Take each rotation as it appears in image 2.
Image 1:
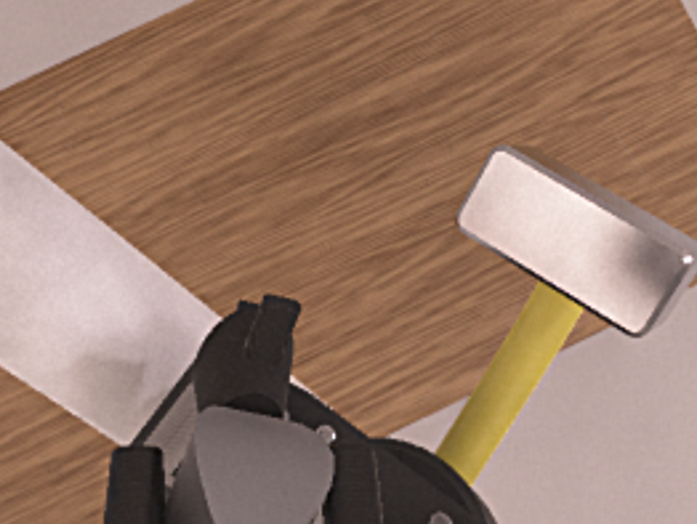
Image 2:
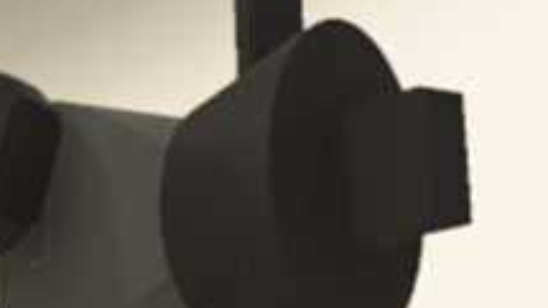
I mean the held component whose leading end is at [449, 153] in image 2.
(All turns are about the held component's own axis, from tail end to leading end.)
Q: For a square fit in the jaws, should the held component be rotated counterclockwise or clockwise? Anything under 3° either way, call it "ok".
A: clockwise
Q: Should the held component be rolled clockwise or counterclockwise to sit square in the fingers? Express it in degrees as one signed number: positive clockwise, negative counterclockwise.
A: +16.4
